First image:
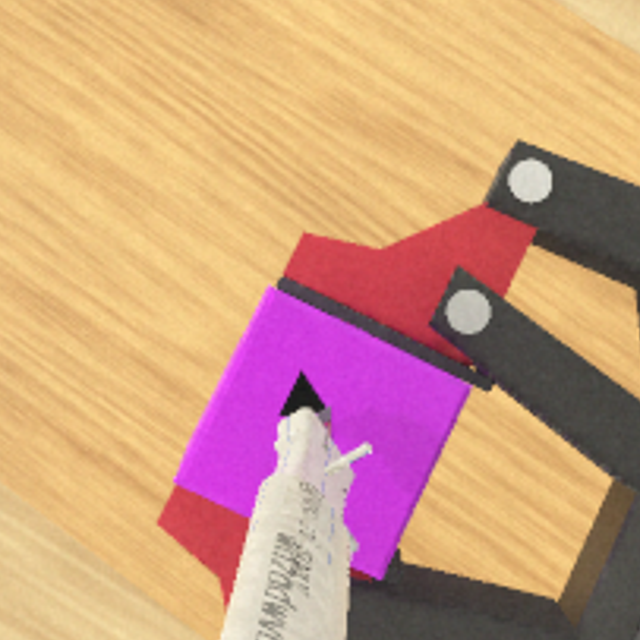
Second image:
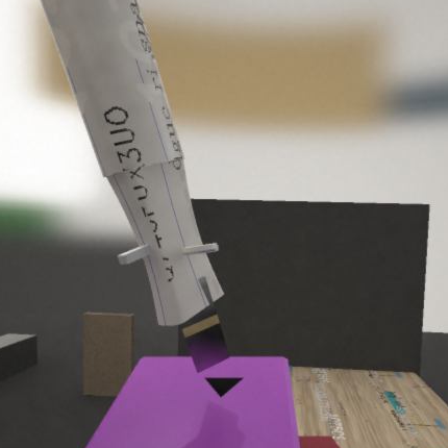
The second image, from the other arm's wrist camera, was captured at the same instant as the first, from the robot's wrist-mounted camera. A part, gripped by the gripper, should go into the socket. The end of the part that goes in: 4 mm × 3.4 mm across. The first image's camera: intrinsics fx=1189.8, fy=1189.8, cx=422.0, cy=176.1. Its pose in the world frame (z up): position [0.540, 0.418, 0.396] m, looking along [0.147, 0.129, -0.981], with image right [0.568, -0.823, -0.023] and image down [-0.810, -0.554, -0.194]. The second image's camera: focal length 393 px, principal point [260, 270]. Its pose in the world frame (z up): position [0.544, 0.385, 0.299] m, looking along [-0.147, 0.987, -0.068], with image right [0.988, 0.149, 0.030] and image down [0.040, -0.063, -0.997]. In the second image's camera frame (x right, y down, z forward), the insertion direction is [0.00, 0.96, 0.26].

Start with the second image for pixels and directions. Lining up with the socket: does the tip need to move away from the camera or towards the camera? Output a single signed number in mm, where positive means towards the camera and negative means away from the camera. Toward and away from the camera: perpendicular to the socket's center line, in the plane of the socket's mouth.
-2
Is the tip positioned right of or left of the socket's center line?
Left
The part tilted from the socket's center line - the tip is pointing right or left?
Right
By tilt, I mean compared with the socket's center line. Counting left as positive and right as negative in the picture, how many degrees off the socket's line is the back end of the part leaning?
14°
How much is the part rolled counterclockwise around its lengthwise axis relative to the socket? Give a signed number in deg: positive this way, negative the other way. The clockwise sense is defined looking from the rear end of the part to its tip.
-31
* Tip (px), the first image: [320, 425]
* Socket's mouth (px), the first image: [303, 399]
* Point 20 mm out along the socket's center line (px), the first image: [314, 426]
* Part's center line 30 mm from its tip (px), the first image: [295, 586]
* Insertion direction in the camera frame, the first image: [-0.14, 0.08, 0.99]
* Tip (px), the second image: [210, 362]
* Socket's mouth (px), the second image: [223, 383]
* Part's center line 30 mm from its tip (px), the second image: [115, 71]
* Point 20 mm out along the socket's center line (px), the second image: [218, 213]
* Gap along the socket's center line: 4 mm
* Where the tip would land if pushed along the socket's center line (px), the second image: [211, 394]
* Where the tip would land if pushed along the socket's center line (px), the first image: [318, 419]
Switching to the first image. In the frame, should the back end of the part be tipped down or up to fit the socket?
up
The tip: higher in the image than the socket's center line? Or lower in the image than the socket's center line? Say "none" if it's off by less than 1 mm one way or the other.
Lower
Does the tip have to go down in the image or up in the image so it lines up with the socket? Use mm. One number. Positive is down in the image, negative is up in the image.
-2
